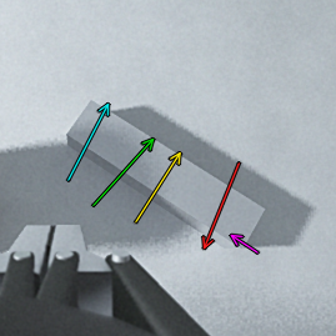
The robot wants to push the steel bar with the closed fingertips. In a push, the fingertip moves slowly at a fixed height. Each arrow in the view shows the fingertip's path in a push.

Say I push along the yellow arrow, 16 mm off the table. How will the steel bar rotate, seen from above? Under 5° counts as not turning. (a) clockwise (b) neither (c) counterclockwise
c
